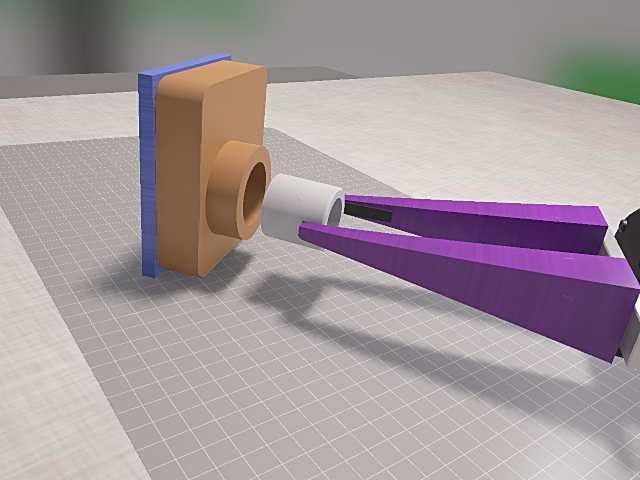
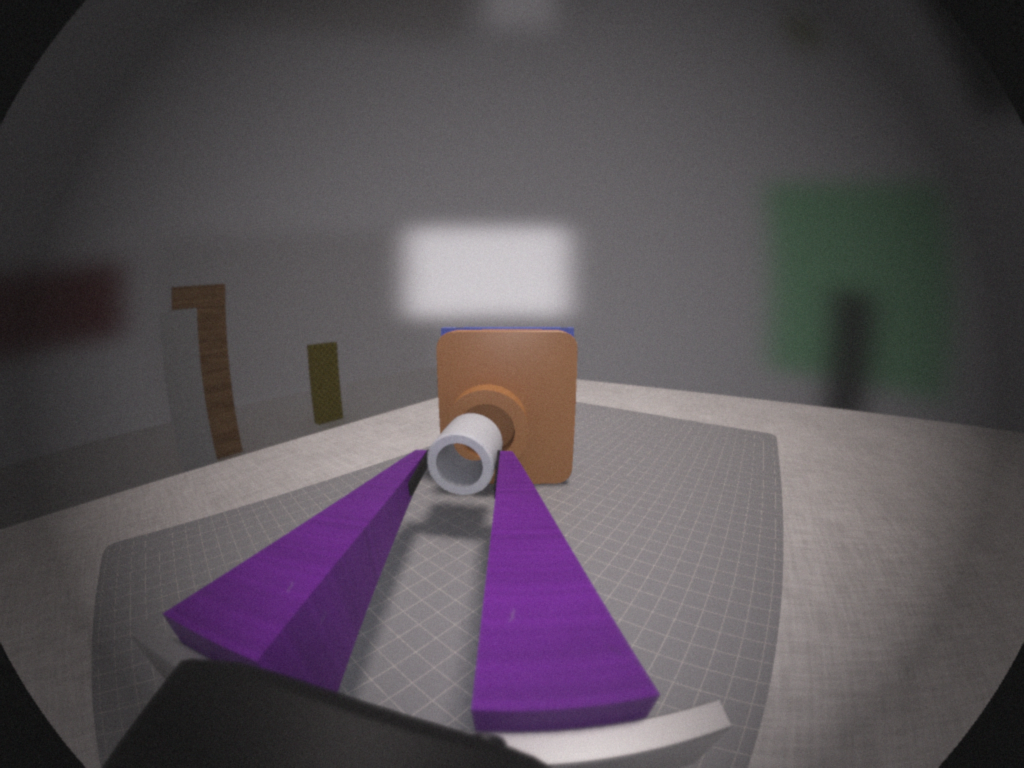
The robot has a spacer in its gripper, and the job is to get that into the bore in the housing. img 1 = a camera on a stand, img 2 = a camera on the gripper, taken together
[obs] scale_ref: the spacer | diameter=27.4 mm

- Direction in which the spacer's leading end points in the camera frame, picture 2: [0.10, -0.20, 0.98]
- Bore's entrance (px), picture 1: (255, 193)
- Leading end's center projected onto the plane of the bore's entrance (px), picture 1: (250, 200)
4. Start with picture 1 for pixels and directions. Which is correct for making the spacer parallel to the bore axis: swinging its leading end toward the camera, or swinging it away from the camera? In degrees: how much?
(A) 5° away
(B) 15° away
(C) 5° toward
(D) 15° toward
C
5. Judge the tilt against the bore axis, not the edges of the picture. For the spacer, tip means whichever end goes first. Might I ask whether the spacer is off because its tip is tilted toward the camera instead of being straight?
No
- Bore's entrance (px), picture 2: (486, 431)
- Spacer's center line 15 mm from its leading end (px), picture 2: (465, 454)
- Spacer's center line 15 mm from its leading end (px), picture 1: (307, 213)
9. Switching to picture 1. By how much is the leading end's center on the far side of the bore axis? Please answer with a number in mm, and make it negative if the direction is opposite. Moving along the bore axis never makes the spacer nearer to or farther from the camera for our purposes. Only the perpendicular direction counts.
-4.4
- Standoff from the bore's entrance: 11.1 mm
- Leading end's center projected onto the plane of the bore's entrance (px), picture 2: (475, 433)
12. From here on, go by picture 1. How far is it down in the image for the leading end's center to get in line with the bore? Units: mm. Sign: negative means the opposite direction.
-3.1
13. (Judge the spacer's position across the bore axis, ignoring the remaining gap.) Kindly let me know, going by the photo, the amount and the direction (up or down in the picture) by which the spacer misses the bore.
Down, 3.1 mm
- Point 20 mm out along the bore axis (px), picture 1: (298, 202)
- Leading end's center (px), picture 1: (274, 205)
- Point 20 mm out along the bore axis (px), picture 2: (482, 446)
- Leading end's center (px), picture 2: (473, 441)
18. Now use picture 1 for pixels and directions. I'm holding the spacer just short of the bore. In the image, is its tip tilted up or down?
Up
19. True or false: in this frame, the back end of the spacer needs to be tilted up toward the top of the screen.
True
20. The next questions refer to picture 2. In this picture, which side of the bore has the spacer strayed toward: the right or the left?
It has strayed toward the left.
